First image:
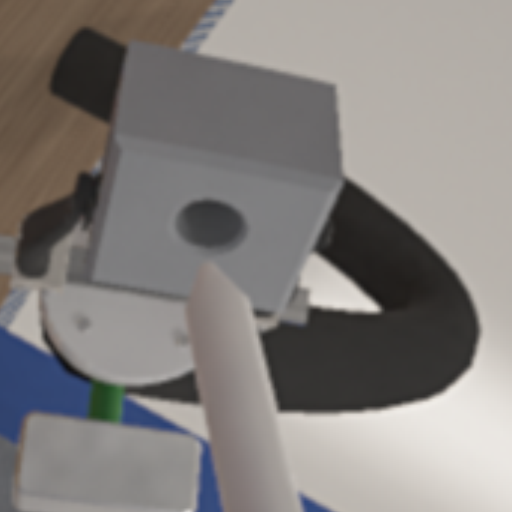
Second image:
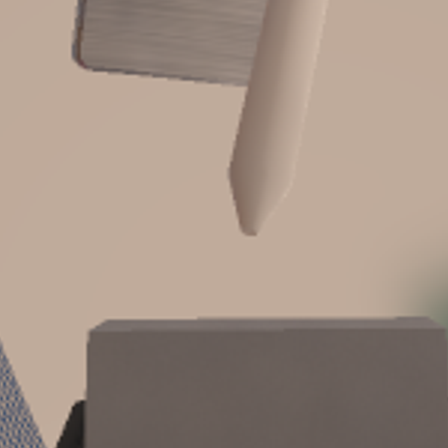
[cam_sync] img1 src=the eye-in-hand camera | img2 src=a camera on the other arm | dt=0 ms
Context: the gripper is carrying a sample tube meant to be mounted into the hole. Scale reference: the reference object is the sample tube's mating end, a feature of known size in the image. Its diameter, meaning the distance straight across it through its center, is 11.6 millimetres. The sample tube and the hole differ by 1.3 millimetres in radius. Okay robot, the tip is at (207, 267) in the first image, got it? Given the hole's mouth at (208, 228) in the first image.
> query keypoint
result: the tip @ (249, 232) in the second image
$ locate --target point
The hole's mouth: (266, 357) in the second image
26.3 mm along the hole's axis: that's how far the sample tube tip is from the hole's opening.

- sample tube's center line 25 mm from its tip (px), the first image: (231, 375)
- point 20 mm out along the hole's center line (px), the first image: (204, 300)
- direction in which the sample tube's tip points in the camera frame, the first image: [-0.20, -0.83, 0.52]
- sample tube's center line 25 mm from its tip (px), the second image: (274, 111)
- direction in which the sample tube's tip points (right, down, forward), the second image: [-0.17, 0.94, -0.29]
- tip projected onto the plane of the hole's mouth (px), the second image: (249, 380)
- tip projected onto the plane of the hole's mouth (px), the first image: (212, 170)
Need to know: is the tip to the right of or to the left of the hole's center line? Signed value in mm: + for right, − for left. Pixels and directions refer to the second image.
-2.8
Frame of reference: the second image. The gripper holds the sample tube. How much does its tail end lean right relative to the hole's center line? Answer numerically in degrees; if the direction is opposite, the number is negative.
11
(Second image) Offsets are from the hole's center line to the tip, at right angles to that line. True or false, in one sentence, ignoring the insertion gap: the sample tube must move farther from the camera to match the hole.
False, it must not move farther from the camera.
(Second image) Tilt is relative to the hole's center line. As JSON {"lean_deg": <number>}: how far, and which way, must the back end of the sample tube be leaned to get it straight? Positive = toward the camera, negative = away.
{"lean_deg": 4}
